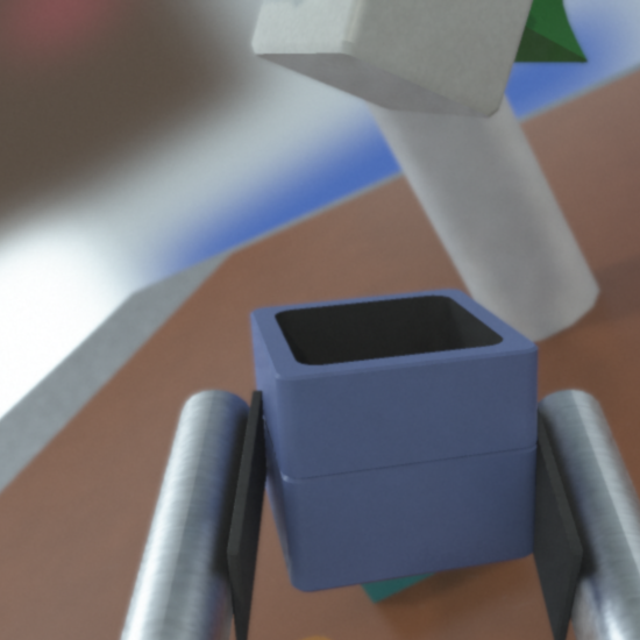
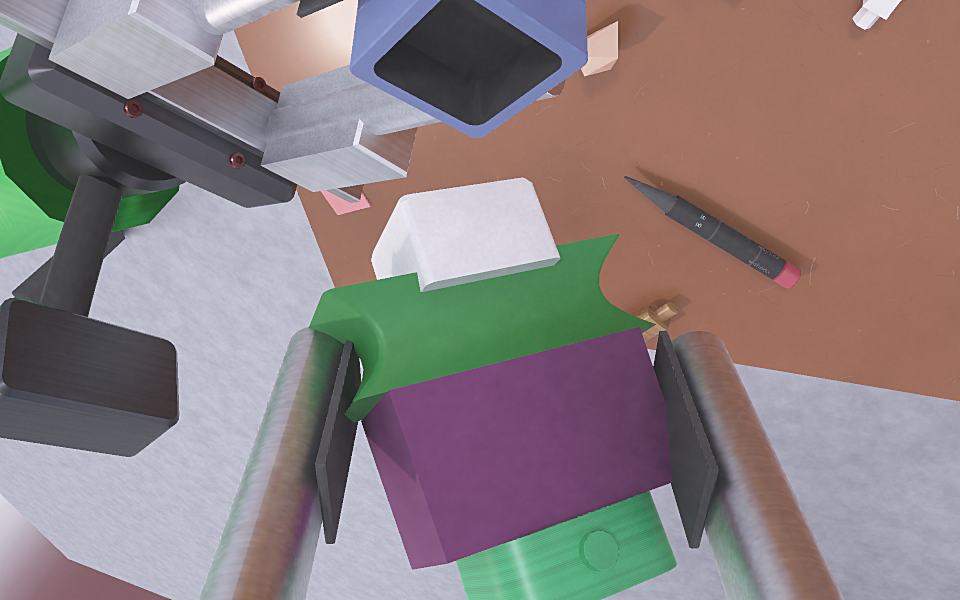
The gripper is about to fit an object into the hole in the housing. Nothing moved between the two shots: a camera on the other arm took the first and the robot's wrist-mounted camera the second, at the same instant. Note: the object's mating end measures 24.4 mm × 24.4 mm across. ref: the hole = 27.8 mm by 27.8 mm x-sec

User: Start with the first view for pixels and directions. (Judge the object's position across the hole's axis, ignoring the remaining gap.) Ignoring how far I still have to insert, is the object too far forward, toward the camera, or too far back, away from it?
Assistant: It's too far forward.
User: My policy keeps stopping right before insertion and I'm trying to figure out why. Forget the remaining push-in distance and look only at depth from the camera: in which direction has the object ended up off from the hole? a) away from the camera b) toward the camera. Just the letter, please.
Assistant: b
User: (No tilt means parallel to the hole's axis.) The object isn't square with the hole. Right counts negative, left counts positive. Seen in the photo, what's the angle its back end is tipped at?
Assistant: -19°
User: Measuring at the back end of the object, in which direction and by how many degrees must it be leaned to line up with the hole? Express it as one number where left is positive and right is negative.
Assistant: +19°
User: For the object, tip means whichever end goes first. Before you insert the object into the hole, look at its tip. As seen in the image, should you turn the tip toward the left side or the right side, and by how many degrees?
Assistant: The right side, 19 degrees
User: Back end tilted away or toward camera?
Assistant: away
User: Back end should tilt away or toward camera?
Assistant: toward
